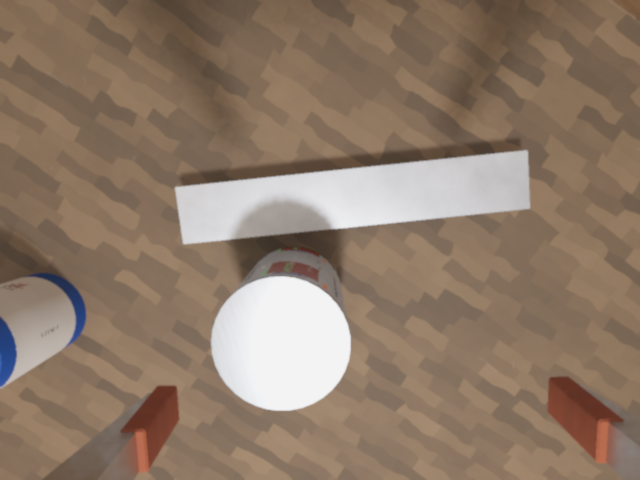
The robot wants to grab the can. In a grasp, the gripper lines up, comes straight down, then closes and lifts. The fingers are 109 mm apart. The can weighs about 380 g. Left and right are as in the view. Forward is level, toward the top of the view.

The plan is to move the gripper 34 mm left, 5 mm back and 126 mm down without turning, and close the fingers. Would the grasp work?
Yes
